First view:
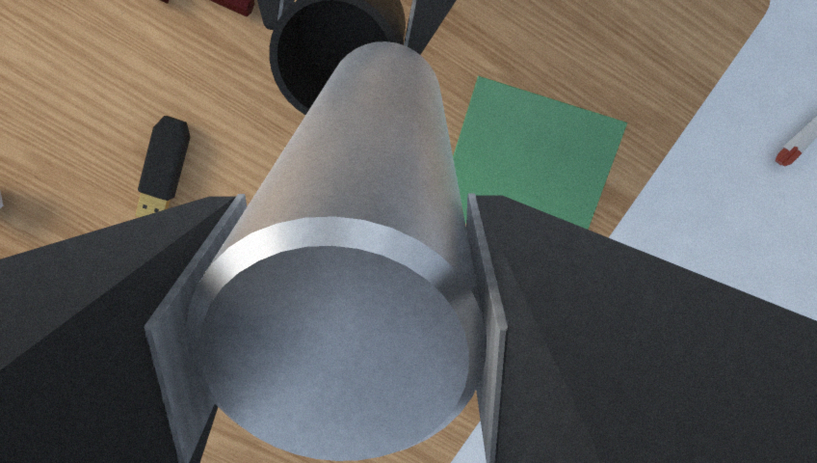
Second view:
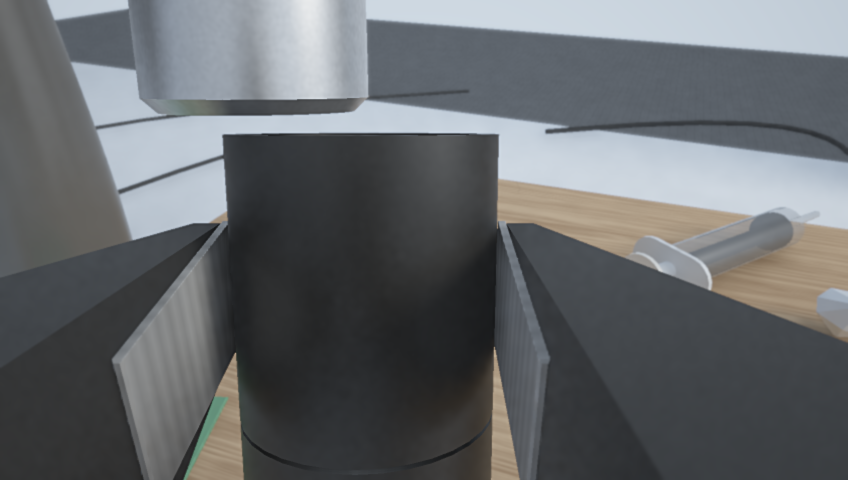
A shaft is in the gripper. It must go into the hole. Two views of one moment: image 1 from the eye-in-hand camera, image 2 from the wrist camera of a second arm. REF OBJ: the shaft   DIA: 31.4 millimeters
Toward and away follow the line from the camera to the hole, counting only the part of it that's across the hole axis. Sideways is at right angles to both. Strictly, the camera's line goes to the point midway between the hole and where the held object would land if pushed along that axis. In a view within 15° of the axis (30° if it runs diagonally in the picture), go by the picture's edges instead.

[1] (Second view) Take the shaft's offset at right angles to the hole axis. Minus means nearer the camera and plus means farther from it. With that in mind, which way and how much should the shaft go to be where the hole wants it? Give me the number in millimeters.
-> -9.1 mm
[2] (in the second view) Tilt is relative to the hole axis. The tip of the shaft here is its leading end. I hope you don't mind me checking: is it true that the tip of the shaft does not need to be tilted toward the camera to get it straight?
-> No
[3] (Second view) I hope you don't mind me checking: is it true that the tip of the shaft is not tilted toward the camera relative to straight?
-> Yes
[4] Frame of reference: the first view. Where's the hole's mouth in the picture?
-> (334, 61)
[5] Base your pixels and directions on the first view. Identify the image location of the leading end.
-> (384, 98)
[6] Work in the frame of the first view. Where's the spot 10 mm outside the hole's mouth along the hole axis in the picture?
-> (329, 70)
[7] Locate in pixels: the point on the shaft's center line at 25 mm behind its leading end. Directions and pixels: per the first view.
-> (380, 123)
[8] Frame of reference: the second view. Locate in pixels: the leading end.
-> (260, 111)
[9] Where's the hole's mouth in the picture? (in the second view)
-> (363, 133)
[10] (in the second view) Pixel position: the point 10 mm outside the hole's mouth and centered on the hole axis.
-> (362, 56)
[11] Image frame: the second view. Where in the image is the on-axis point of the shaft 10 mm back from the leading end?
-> (255, 38)
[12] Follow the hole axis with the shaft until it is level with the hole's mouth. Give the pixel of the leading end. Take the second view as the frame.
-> (261, 133)
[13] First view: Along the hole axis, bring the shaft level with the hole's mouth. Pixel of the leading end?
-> (385, 95)
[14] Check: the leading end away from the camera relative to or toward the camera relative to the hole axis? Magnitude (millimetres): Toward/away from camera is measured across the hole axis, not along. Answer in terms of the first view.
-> 3.7 mm away
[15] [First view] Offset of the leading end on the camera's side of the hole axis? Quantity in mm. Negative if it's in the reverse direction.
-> -3.7
